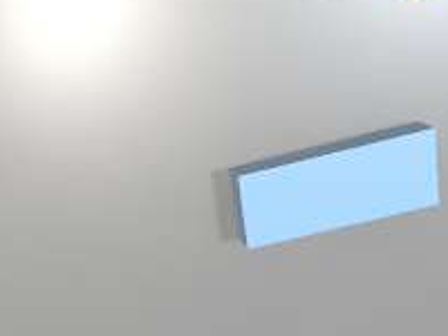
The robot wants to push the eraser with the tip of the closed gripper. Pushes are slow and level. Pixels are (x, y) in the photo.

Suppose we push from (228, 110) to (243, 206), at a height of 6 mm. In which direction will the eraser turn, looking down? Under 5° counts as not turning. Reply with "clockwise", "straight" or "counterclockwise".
counterclockwise
